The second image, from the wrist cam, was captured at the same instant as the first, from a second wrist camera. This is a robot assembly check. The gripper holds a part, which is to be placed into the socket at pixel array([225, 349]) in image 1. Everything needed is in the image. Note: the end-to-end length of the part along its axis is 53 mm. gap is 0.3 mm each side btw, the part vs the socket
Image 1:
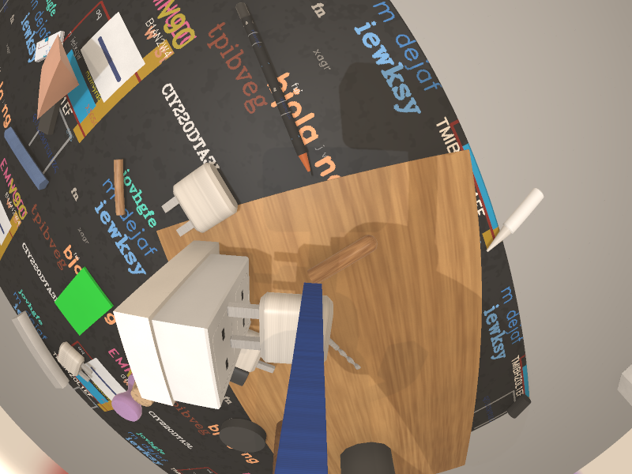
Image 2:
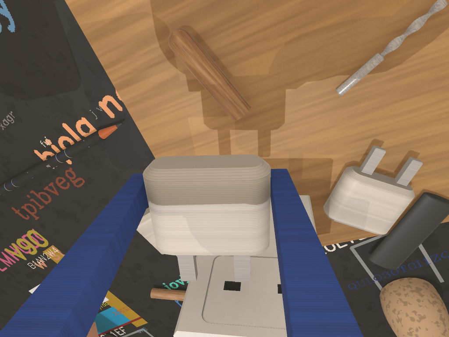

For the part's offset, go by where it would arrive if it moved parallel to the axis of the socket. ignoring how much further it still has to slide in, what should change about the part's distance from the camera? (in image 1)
make it farther
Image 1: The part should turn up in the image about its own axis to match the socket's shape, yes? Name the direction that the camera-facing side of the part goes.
Yes
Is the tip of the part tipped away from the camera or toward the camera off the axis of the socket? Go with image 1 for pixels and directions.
Toward
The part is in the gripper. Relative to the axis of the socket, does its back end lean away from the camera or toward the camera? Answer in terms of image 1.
Away
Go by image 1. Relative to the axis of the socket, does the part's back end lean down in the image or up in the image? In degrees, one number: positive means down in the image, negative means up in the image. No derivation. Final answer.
-1
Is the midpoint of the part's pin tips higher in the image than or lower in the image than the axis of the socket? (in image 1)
Higher
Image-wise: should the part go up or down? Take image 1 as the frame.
Down
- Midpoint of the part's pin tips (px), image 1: (229, 325)
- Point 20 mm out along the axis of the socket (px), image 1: (259, 353)
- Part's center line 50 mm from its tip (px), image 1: (323, 332)
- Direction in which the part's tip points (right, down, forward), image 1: [-1.00, -0.06, -0.06]
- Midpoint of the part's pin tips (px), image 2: (216, 278)
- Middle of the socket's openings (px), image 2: (258, 287)
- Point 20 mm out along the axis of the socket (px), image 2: (257, 251)
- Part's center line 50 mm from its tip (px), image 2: (206, 170)
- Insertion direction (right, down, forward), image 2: [0.08, 0.87, 0.49]
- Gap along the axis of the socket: 4.0 mm
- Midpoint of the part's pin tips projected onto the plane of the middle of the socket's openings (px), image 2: (216, 285)
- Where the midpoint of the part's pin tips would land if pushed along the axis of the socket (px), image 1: (222, 324)
